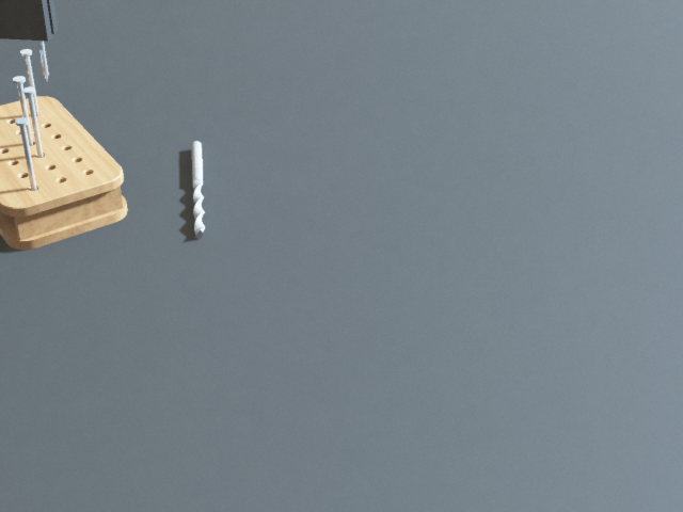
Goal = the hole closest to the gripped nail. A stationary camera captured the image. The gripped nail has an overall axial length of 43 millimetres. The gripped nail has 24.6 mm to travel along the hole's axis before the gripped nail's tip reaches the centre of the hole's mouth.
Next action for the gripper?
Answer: It's lined up and straight, so slide it straight in.
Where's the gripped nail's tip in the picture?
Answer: (46, 81)
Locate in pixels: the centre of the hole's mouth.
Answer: (56, 136)
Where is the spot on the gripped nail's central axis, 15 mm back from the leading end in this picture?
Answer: (41, 45)
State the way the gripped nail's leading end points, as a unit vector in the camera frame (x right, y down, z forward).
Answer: [-0.03, 0.81, 0.59]
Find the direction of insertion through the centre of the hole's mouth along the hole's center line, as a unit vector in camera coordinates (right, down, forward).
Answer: [-0.02, 0.81, 0.59]
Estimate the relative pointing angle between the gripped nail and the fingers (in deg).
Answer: 91°
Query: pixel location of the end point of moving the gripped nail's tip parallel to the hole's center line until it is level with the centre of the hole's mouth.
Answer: (55, 136)
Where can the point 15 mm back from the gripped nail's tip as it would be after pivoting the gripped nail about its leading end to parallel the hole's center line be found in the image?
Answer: (41, 45)
